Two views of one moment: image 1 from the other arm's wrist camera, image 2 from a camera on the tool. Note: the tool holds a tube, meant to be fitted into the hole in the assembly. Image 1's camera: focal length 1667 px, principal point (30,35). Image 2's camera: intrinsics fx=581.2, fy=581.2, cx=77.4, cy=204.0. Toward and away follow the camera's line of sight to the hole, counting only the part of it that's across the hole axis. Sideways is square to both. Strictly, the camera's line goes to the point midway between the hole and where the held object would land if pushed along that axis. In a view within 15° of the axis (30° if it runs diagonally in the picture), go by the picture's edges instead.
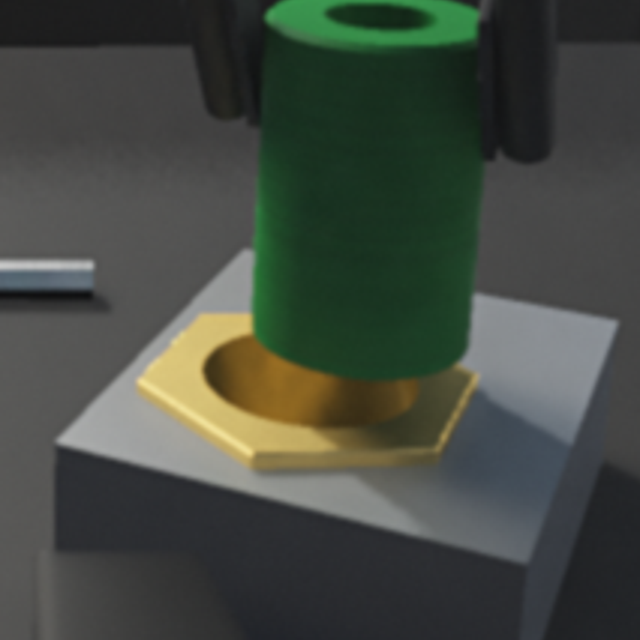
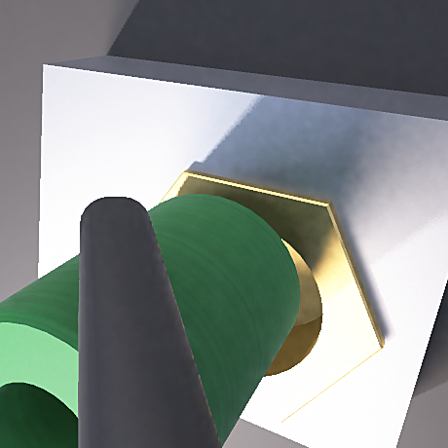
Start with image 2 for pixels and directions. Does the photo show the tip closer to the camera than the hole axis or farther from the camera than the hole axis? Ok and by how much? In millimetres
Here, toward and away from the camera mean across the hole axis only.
4.6 mm closer
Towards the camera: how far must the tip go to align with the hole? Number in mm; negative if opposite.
-4.6
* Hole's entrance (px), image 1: (309,375)
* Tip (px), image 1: (358,330)
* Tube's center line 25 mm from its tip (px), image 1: (368,192)
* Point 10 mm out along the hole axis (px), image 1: (312,322)
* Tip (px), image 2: (206,280)
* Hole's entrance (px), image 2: (232,299)
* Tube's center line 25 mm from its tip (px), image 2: (149,337)
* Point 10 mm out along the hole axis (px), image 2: (215,320)
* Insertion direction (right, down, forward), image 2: [0.55, -0.28, 0.79]
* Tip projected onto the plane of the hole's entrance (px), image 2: (221,265)
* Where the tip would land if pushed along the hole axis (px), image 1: (355,376)
